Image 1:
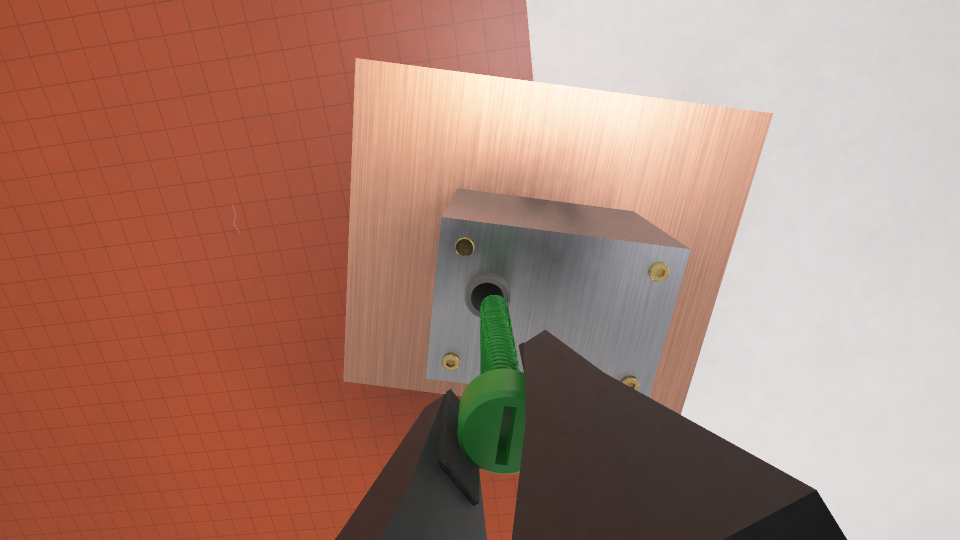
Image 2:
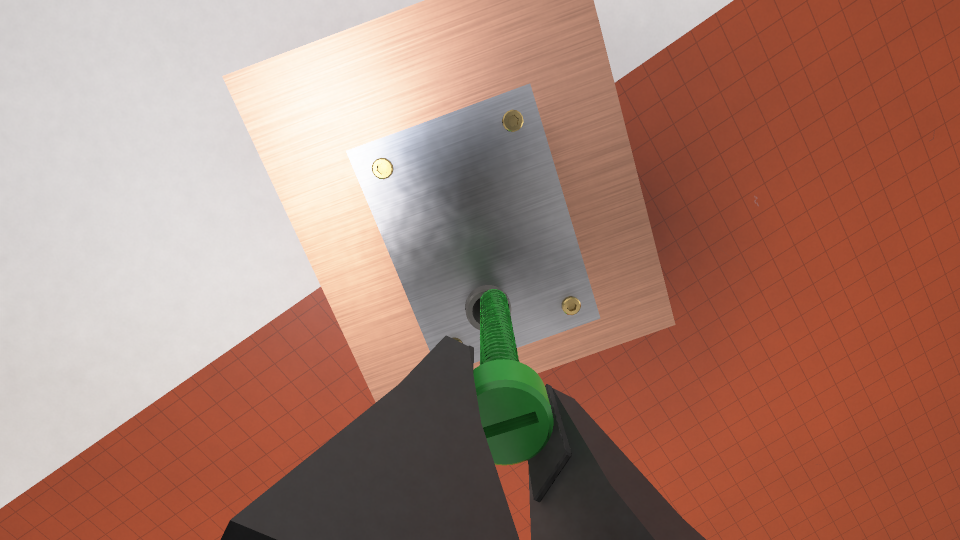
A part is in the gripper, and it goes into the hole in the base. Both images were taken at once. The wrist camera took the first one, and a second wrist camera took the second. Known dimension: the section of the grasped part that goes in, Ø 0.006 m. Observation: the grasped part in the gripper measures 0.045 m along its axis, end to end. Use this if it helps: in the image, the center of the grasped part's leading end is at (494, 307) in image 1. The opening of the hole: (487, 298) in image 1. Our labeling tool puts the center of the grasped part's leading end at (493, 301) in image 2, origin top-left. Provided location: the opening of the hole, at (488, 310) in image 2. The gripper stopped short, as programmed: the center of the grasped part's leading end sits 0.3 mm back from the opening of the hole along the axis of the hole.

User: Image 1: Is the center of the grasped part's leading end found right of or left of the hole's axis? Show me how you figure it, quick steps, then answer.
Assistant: Tip at (494, 307), hole at (487, 298)
Gap along the axis ≈ 0.3 mm
Pushed straight in, it lands at (494, 306)
Its miss has a component of 7.1 px right
Scale that way ≈ 4.72 px/mm
Offset = 7.1 / 4.72 = 1.5 mm
Answer: Right
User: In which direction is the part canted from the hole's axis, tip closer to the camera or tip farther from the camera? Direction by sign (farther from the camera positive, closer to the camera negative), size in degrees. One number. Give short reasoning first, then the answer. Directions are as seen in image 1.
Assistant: If it were straight, the part would be seen about 23° from end-on
It's seen about 19° from end-on
Its back end leans 23 - 19 = 4° closer to the camera, so its tip points farther from the camera
Answer: +4
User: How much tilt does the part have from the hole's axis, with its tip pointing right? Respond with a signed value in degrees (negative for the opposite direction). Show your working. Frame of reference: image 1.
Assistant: Tip at (494, 307)
30 mm back along its center line: (500, 373)
If it were straight, that would be at (493, 384)
The difference has a component of 6.4 px right
At about 6.68 px/mm, that's 6.4 / 6.68 = 1.0 mm
Its back end leans asin(1.0 / 30) = 2° that way, so its tip points left
Answer: -2
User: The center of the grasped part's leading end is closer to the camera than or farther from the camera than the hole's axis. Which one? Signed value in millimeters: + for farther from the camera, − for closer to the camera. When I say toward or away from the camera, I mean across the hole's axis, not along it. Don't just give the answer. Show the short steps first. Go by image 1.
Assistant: Image 1: tip at (494, 307), hole at (487, 298)
Image 2: tip at (493, 301), hole at (488, 310)
Let g be the gap along the axis, d the offset away from image 1's camera, and s the offset to the right in image 1
s ≈ 1.5 mm
In image 1 it looks 1.8 mm out along the axis: 0.37 g + 0.93 d - 0.02 s = 1.8
In image 2 it looks -1.6 mm out along the axis: 0.35 g - 0.19 d - 0.92 s = -1.6
Solving: g = 0.4 mm, d = 1.8 mm
Answer: +1.8
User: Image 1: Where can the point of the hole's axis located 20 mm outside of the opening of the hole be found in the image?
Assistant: (485, 341)
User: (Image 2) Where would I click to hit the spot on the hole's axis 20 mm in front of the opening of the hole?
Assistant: (498, 350)
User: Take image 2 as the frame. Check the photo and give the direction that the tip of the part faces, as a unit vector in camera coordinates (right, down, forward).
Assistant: [0.00, -0.25, 0.97]
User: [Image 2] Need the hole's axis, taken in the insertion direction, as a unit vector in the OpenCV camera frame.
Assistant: [-0.07, -0.26, 0.96]
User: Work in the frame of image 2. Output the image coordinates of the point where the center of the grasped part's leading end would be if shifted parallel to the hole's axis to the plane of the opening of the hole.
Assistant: (493, 301)
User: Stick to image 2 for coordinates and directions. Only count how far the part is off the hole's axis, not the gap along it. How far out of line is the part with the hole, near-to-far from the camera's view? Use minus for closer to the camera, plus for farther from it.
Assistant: -1.8 mm
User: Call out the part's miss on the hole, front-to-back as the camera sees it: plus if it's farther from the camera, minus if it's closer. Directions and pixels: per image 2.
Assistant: -1.8 mm
